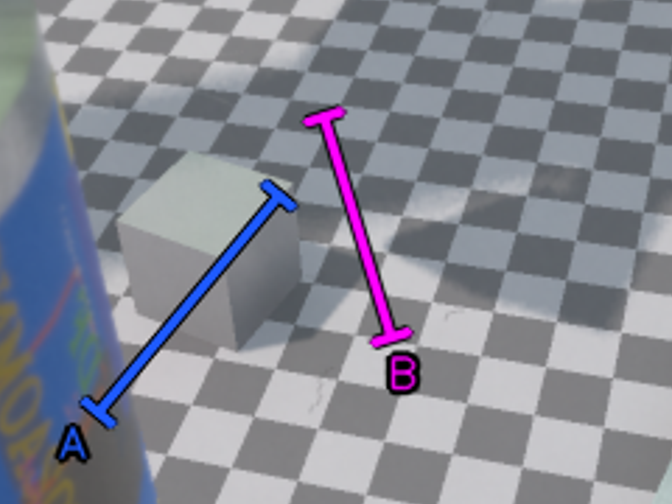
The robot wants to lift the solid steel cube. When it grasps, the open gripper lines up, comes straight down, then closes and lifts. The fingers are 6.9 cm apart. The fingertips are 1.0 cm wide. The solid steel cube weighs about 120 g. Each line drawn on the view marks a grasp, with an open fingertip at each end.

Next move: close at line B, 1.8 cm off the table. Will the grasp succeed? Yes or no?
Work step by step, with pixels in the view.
Open fingertips: (324, 116) and (391, 337)
Way in: clear.
Between the pads: nothing. They close 0.6 cm to the side of it.
Answer: No
